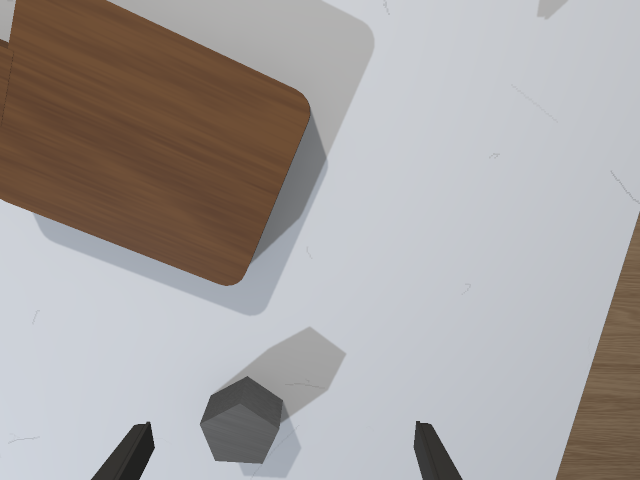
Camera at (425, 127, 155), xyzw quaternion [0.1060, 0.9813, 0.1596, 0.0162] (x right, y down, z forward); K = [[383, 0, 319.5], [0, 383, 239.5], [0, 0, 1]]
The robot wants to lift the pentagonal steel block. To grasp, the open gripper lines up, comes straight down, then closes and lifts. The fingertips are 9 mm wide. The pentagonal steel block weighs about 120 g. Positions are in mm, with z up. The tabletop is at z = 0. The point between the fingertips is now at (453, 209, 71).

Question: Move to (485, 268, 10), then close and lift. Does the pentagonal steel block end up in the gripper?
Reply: Yes.

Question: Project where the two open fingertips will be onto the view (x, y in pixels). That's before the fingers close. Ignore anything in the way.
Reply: (184, 439) and (334, 438)

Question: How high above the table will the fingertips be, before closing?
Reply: 10 mm
